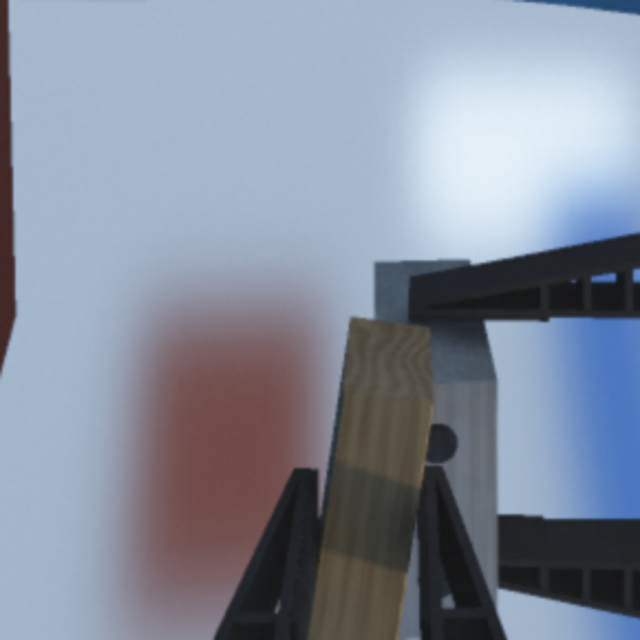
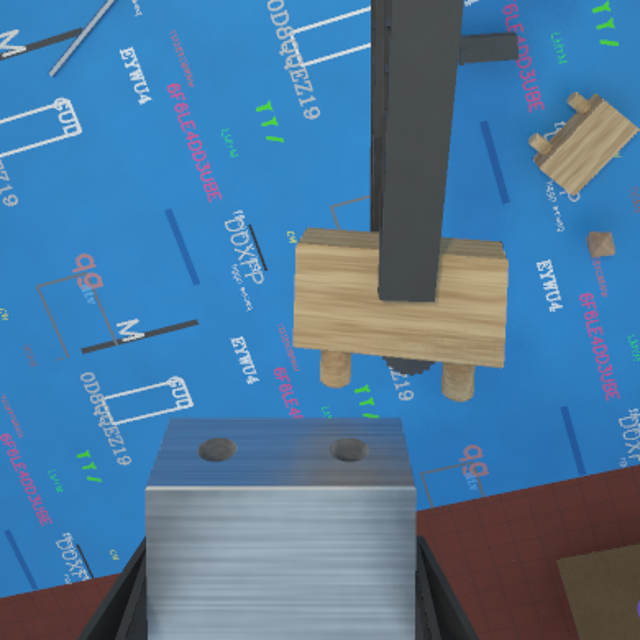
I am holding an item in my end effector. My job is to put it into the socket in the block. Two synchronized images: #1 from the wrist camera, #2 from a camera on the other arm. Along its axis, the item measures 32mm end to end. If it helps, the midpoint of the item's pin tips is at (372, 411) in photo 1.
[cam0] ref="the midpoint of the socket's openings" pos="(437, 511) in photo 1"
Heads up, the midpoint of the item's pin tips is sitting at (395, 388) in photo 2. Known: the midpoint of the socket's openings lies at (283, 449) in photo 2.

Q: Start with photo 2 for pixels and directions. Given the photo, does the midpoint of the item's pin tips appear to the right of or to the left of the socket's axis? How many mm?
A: Right, 23.3 mm

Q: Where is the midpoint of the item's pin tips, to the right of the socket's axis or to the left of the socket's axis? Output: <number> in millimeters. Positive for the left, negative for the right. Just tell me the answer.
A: -23.3

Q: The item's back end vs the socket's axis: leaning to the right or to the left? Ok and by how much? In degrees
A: Right, 2°

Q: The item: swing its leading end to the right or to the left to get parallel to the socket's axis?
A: Right

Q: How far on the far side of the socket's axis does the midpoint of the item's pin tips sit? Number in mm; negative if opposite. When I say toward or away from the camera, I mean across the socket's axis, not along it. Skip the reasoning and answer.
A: 13.1

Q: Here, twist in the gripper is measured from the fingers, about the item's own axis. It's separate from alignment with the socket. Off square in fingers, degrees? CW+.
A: +9°

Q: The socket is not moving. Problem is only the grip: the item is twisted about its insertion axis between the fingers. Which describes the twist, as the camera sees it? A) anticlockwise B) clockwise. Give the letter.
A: B

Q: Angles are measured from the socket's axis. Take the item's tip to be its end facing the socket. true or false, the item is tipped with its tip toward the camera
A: true

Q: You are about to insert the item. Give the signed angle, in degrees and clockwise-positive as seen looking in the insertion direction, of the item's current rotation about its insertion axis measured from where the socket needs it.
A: +9°

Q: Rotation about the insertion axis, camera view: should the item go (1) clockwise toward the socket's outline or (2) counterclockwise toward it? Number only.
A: 2
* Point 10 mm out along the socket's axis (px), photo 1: (441, 552)
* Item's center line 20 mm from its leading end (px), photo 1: (369, 486)
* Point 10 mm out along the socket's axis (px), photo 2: (283, 401)
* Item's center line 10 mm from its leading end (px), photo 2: (397, 343)
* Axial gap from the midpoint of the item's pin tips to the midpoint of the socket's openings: 6.1 mm
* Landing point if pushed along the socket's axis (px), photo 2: (395, 415)
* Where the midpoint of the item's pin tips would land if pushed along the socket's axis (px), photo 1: (372, 390)

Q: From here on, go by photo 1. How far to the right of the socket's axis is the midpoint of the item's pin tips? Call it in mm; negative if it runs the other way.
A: -10.9

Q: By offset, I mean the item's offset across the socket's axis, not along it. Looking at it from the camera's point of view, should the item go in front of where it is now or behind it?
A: behind

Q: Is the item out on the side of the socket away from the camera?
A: No
